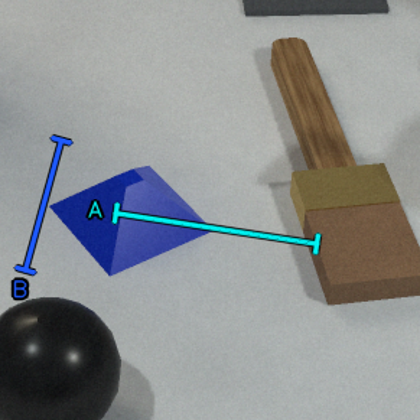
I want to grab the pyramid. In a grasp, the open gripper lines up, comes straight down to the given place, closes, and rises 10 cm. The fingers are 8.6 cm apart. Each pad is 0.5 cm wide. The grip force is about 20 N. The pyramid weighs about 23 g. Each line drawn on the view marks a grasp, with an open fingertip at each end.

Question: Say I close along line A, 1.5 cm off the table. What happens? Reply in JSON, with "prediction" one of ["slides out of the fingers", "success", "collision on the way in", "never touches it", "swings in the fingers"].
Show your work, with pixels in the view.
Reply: Open fingertips: (115, 213) and (316, 243)
Way in: a finger hits the pyramid at (116, 203).
Answer: {"prediction": "collision on the way in"}
